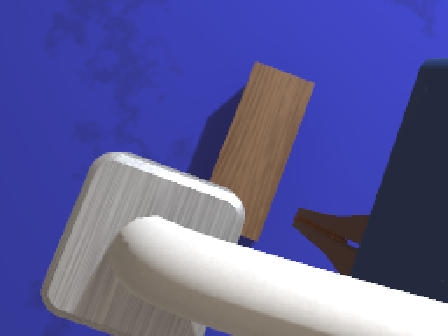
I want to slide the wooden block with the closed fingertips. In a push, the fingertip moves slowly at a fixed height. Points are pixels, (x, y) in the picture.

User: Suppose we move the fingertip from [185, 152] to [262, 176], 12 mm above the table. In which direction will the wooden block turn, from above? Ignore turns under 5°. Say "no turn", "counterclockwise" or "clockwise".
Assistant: counterclockwise
